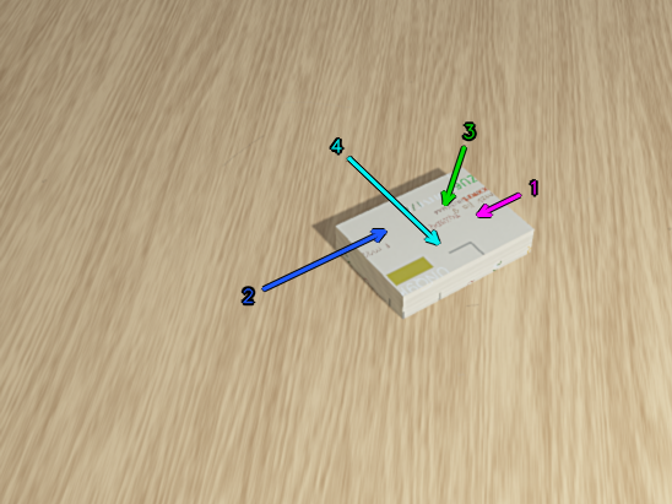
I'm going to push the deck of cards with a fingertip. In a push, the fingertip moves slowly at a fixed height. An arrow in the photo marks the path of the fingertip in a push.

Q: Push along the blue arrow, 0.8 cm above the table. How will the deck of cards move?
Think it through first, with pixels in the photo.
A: The push goes from (264, 288) to (383, 231).
In the photo, it goes mostly right.
The center of mass is at (434, 239).
The push's line passes above the center of mass.
Pushing right, above the center of mass, turns it clockwise.
Answer: It slides, and turns clockwise by about 15° (seen from above).
